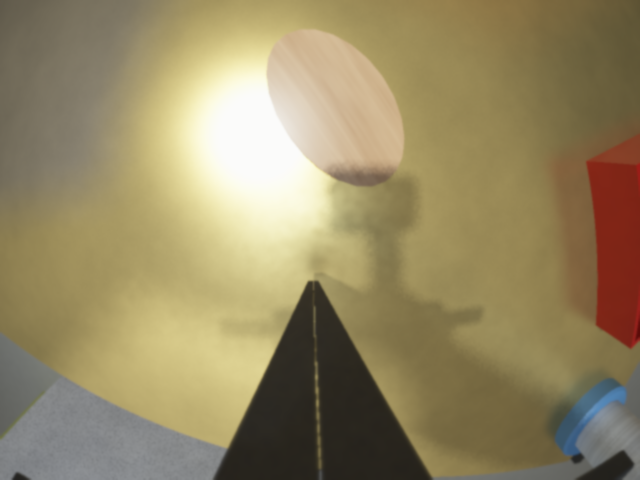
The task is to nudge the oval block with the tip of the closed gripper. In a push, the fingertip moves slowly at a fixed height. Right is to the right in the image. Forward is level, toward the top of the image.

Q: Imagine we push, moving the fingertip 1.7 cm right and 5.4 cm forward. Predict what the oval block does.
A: It slides, and turns counterclockwise by about 10° (seen from above).

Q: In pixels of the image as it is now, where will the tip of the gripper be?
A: (354, 161)

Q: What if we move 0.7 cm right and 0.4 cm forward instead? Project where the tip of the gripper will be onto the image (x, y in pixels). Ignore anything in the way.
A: (329, 277)

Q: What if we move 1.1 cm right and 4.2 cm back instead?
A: (336, 364)

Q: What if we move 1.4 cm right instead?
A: (344, 286)

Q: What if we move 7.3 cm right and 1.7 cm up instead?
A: (484, 295)
